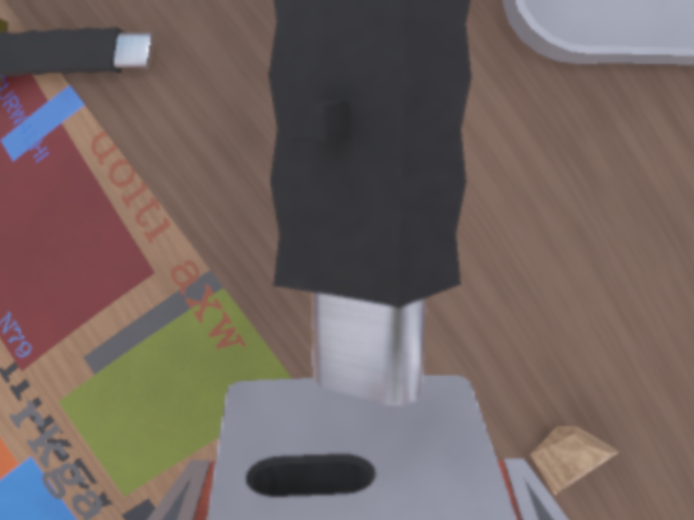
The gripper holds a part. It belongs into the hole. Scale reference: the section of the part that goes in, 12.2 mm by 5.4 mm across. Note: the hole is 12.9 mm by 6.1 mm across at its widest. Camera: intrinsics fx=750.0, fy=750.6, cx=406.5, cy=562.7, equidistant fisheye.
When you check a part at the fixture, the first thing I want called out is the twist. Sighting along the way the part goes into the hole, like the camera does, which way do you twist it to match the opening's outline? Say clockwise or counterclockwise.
counterclockwise
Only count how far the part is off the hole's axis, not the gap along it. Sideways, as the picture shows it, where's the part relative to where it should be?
Too far right
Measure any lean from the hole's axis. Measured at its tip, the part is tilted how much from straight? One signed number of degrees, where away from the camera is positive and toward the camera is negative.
-8.6°
